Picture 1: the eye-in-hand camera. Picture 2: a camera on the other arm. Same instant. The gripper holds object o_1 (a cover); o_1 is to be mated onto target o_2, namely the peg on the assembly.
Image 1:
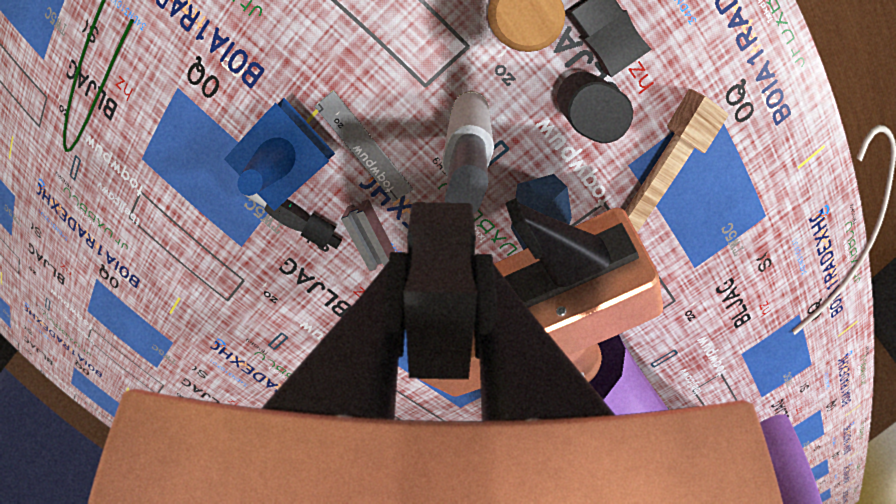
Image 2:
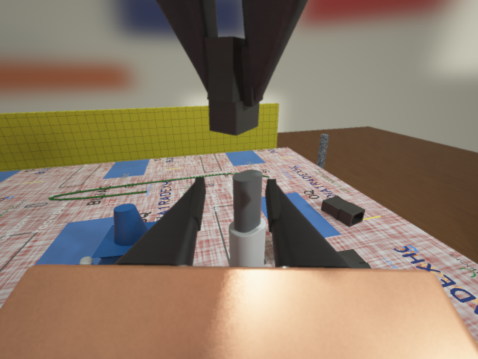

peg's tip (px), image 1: (466, 191)
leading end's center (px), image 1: (441, 238)
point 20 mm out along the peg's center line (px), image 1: (465, 216)
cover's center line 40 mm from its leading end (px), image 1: (439, 327)
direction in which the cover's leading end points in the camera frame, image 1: [0.00, -0.58, 0.81]
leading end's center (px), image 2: (234, 128)
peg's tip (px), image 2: (247, 175)
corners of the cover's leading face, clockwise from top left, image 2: (208, 130), (233, 122), (258, 126), (236, 136)
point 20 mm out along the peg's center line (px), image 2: (247, 145)
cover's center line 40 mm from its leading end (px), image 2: (235, 50)
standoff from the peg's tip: 30.0 mm
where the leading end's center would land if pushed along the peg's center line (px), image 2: (235, 174)
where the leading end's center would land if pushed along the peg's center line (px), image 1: (446, 197)
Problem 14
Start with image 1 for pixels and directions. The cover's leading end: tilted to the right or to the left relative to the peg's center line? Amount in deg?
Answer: left, 3°
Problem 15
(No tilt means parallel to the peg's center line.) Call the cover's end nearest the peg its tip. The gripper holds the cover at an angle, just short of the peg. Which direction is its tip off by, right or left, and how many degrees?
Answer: Left, 3 degrees
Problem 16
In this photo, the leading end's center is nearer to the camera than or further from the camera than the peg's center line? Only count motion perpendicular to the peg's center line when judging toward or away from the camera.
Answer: further
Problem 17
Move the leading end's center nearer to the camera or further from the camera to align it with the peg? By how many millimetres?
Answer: nearer, 3.3 mm
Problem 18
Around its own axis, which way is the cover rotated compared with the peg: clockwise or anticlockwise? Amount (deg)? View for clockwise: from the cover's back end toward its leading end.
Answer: anticlockwise, 15°
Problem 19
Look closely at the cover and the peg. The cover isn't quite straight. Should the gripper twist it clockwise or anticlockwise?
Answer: clockwise
